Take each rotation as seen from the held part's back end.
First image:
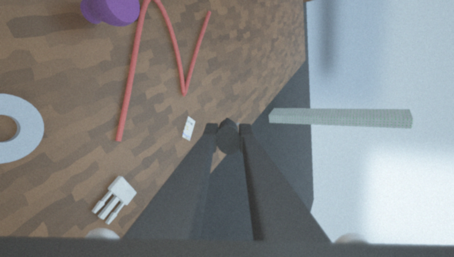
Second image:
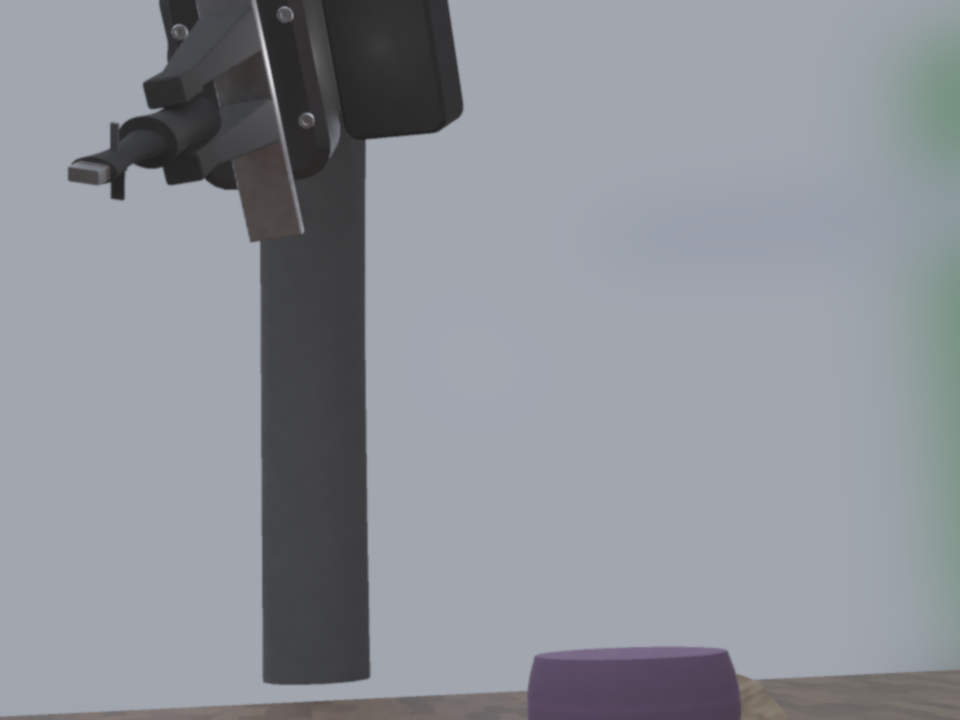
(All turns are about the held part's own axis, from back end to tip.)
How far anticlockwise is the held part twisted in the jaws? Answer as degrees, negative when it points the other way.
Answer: 16
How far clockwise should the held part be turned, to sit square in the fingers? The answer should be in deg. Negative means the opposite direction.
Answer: 16
